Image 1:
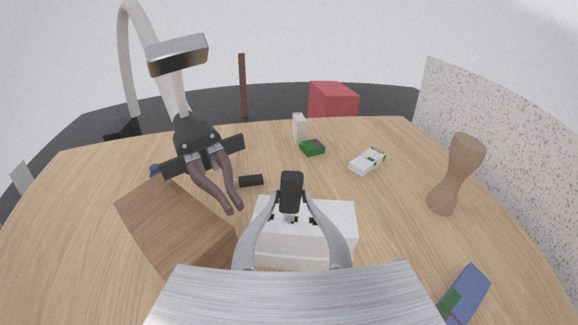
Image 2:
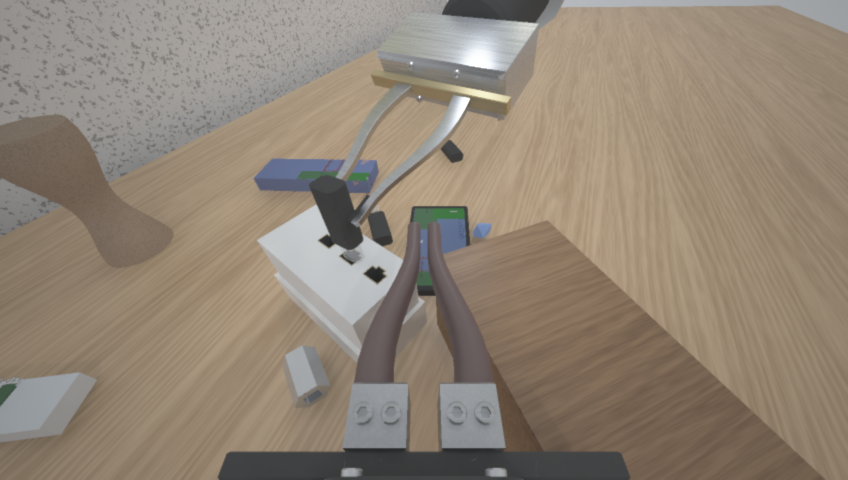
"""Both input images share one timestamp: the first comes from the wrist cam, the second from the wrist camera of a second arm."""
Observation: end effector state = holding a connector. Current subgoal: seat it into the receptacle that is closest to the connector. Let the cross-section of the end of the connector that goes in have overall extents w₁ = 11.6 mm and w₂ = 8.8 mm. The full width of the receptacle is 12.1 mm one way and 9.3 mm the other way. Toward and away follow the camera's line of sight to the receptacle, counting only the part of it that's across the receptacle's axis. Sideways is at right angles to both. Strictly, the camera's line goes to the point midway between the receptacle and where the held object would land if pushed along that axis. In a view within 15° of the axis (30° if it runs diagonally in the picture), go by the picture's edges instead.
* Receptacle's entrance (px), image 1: (291, 218)
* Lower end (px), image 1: (287, 219)
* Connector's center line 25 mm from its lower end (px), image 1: (289, 201)
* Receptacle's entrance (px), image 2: (349, 257)
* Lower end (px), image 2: (354, 257)
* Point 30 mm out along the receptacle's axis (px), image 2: (337, 221)
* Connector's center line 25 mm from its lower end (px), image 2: (343, 227)
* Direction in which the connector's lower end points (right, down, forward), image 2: [0.09, 0.73, 0.68]
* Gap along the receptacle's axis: 0 mm
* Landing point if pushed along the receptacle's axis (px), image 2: (354, 258)
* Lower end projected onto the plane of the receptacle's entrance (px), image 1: (287, 219)
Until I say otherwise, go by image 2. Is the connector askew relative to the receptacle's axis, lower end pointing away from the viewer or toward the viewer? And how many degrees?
3° toward
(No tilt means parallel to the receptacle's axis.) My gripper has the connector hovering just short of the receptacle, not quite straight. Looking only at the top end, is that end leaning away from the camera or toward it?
Away from the camera.
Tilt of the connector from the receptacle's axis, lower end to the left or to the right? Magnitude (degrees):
1° right
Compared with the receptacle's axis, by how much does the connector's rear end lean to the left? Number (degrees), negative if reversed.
1
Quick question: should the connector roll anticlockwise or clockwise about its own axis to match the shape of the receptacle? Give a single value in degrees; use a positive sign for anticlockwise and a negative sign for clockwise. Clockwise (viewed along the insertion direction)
-6
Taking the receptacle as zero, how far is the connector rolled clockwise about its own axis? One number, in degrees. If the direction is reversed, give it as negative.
-6
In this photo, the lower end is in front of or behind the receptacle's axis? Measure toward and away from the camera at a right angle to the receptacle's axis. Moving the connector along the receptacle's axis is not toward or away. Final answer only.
In front
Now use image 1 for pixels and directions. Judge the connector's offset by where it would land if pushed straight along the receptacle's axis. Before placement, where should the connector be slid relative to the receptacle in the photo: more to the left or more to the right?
It should be slid more to the right.
